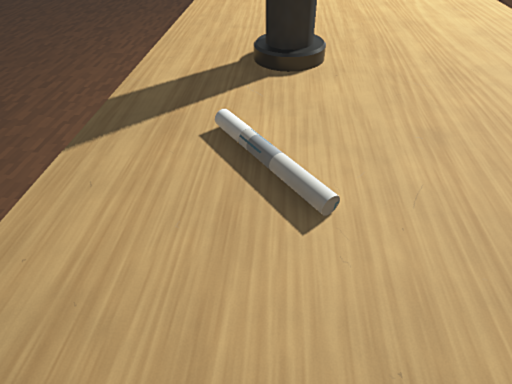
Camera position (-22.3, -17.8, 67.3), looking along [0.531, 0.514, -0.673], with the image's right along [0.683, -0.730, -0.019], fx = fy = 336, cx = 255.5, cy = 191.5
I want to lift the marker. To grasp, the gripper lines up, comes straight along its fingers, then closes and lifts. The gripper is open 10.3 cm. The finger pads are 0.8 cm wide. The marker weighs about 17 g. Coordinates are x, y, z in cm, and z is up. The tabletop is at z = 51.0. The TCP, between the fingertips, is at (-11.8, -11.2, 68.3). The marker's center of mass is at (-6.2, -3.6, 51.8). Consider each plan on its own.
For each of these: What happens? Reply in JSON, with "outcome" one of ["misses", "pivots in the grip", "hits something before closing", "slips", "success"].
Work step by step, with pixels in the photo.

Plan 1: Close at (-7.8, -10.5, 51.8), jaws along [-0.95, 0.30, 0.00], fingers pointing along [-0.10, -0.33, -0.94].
Open fingertips: (262, 237) and (388, 180)
Their height above the table: 0.8 cm
Way in: clear.
The fingers overlap it by 1.0 cm from their tips.
Width at the pads: 1.5 cm
Once gripped, the pads press on it head-on.
Weight: about 17 g
Center of mass: (267, 154)
The pads can hold that.
Answer: {"outcome": "success"}

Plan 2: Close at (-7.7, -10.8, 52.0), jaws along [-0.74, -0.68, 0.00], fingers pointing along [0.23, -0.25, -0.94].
Open fingertips: (352, 274) and (324, 157)
Their height above the table: 1.0 cm
Way in: clear.
The fingers overlap it by 0.8 cm from their tips.
They meet a corner or a slope.
That's too steep for friction to hold.
Answer: {"outcome": "slips"}
